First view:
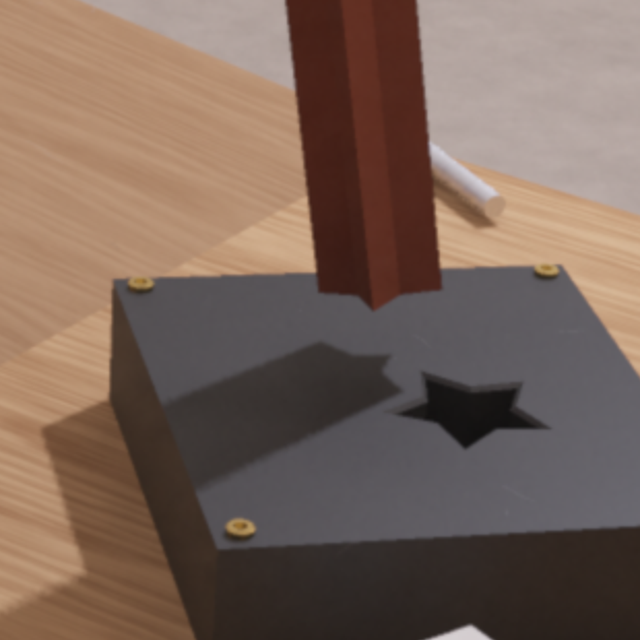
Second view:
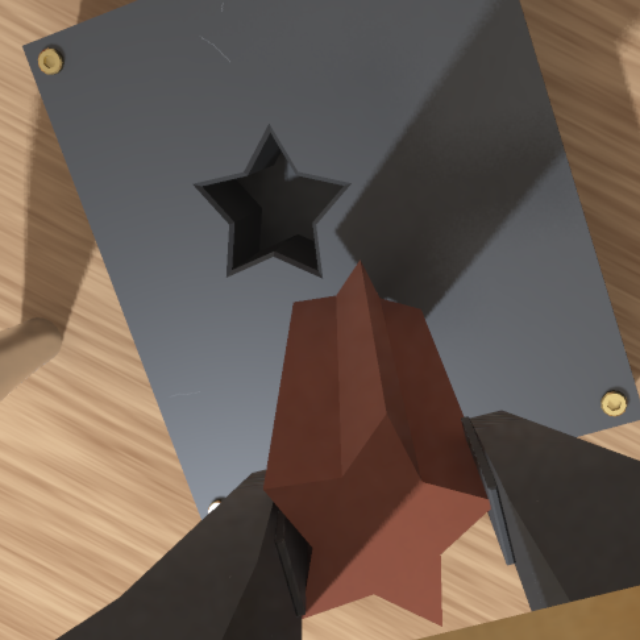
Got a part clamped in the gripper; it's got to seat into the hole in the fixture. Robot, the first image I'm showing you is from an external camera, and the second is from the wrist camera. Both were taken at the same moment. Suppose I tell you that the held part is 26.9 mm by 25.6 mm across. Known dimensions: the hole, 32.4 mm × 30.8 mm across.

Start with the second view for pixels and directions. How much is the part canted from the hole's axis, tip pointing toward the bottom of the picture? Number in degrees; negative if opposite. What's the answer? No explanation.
1
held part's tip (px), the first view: [383, 282]
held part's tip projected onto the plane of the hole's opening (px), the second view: [366, 310]
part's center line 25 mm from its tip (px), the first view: [372, 173]
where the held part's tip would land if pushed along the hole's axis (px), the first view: [377, 351]
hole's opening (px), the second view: [271, 210]
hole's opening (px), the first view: [468, 408]
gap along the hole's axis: 16 mm

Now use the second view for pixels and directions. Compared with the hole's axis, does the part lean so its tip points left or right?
left

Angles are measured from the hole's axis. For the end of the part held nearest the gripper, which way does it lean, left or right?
right
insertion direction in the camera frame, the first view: [-0.07, 0.83, 0.55]
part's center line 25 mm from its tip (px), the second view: [358, 352]
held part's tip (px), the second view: [355, 326]

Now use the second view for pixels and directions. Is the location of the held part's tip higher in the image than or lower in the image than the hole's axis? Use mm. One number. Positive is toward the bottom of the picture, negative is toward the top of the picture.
22

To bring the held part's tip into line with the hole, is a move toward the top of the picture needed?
yes
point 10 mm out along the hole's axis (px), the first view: [473, 365]
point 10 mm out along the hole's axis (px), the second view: [261, 215]

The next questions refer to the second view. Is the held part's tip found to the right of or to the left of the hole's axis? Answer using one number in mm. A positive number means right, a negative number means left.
21

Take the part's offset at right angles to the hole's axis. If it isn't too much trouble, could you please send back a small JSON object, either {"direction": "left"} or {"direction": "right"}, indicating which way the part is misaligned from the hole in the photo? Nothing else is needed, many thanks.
{"direction": "right"}

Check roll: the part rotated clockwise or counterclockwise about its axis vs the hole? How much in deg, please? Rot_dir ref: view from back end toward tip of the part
4° clockwise

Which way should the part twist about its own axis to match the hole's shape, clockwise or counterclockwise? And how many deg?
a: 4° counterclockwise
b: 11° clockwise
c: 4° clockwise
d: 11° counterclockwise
a

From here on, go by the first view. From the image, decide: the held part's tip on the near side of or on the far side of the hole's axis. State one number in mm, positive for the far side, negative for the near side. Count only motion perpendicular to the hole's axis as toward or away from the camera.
23
